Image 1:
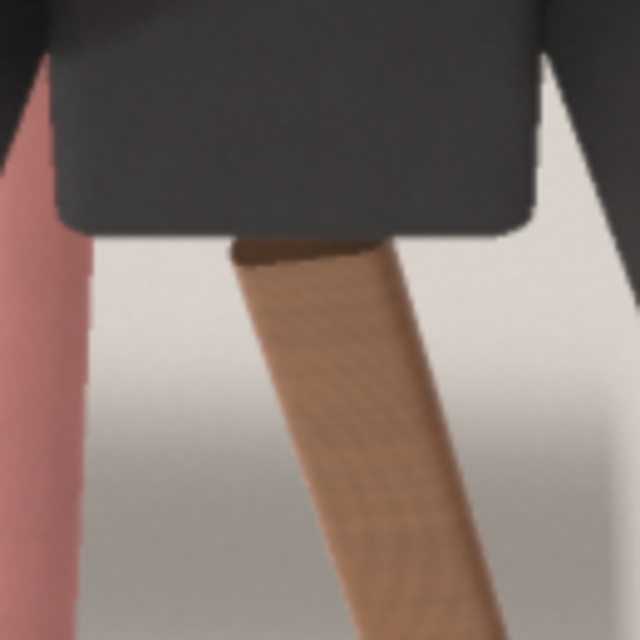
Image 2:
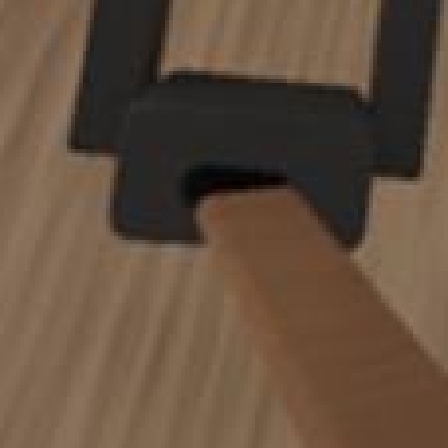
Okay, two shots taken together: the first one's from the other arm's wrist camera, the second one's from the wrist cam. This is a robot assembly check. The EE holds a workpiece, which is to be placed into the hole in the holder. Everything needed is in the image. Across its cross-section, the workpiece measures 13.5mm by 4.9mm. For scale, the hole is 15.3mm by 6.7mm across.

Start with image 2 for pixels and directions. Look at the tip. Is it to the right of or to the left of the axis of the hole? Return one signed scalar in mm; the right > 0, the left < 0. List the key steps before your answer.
Tip at (249, 209), hole at (236, 191)
Gap along the axis ≈ 8.7 mm
Pushed straight in, it lands at (253, 192)
Its miss has a component of 16.5 px to the right
Scale that way ≈ 7.24 px/mm
Offset = 16.5 / 7.24 = 2.3 mm
Final answer: 2.3
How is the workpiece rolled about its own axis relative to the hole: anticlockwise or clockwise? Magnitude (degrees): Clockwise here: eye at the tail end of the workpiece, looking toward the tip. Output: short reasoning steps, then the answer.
Across its tip, its midline runs from (197, 215) to (299, 203)
Matched to the hole, that would run from (197, 209) to (299, 209)
So it's rolled about 7° anticlockwise
Final answer: Anticlockwise, 7°
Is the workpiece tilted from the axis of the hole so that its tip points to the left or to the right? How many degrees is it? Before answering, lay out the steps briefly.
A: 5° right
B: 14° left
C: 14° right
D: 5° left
Tip at (249, 209)
50 mm back along its center line: (361, 384)
If it were straight, that would be at (211, 380)
The difference has a component of 149.1 px to the right
At about 11.96 px/mm, that's 149.1 / 11.96 = 12.5 mm
Its tail end leans asin(12.5 / 50) = 14° that way, so its tip points to the left
Final answer: B
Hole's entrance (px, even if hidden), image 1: (279, 148)
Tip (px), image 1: (308, 239)
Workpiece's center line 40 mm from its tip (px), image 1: (419, 592)
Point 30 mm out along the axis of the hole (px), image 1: (281, 444)
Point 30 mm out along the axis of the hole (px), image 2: (216, 262)
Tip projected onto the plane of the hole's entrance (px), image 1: (309, 149)
